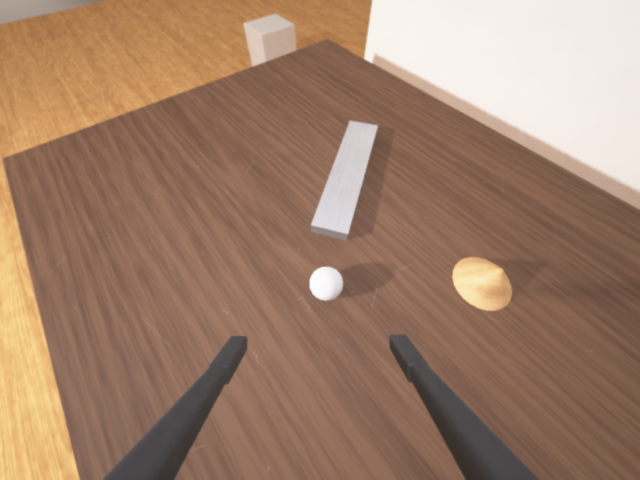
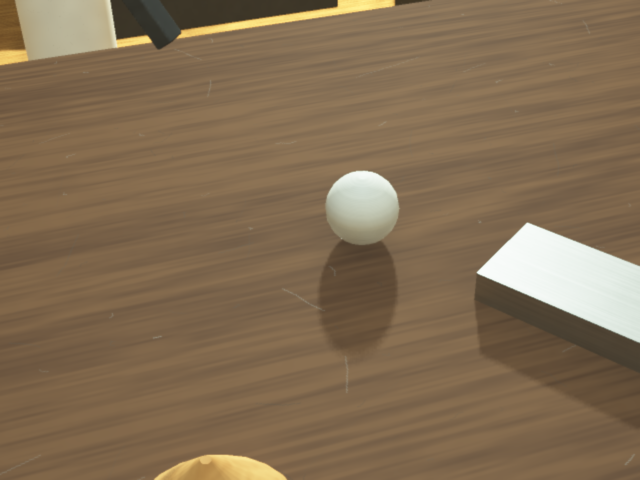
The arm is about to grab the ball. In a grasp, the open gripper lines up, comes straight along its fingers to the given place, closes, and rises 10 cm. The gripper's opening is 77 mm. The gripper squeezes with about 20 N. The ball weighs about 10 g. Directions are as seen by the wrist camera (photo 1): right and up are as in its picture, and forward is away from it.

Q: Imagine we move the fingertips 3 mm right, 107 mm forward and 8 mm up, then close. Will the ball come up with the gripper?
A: Yes.

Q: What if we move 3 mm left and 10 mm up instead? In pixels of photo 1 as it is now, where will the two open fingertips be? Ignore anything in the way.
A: [241, 323] and [383, 322]

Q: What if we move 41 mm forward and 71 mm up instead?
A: [264, 217] and [373, 217]

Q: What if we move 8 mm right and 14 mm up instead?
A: [262, 317] and [404, 315]

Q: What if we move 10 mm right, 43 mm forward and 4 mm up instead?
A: [279, 312] and [386, 312]

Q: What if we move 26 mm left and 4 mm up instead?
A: [199, 335] and [341, 333]

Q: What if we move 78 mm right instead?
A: [391, 342] and [531, 341]

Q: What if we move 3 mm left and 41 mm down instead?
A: [242, 418] and [383, 417]
